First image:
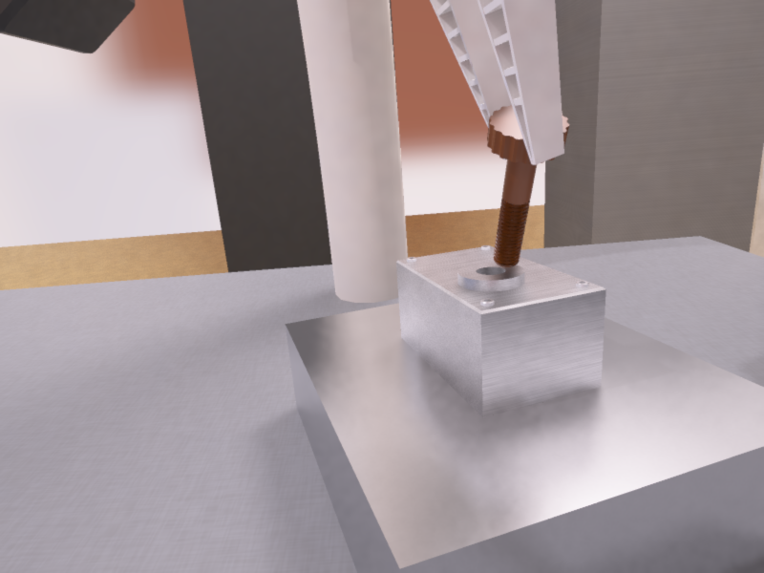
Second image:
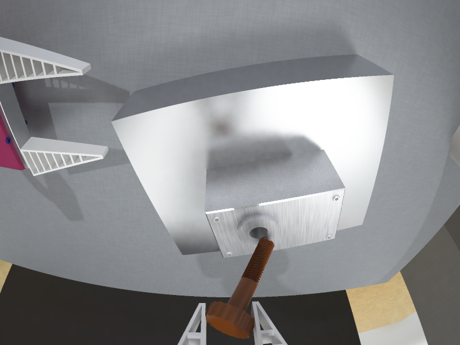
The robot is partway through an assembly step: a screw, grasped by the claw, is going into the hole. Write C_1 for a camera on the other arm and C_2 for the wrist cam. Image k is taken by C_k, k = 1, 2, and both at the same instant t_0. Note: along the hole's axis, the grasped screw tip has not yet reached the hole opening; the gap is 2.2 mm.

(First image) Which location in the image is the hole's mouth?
[490, 270]
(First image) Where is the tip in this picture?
[506, 259]
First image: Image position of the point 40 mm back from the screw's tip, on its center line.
[520, 168]
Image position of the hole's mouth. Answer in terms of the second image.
[258, 232]
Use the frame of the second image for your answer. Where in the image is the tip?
[266, 243]
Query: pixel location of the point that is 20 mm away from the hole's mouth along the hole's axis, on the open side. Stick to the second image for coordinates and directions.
[263, 262]
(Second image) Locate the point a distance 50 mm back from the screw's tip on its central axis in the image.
[232, 316]
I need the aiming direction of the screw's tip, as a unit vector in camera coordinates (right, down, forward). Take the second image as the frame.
[0.42, -0.54, 0.73]
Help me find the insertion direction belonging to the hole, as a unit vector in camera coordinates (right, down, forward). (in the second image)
[-0.04, -0.63, 0.77]
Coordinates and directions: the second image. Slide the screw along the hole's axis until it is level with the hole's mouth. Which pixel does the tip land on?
[266, 240]
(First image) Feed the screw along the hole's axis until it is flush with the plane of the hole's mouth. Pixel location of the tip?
[506, 265]
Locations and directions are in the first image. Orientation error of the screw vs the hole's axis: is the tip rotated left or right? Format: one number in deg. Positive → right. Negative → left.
-7
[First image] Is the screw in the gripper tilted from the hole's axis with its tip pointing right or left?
left
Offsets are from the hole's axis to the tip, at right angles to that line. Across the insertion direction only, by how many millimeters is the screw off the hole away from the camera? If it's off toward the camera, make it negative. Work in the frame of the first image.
+7.8 mm
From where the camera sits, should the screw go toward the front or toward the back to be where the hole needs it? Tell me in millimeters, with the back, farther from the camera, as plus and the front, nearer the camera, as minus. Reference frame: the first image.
-7.8 mm
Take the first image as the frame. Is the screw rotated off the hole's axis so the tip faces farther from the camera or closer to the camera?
farther
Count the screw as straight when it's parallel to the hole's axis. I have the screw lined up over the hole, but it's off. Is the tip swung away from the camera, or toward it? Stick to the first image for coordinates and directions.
Away from the camera.
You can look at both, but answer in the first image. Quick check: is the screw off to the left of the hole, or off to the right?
It's off to the right.
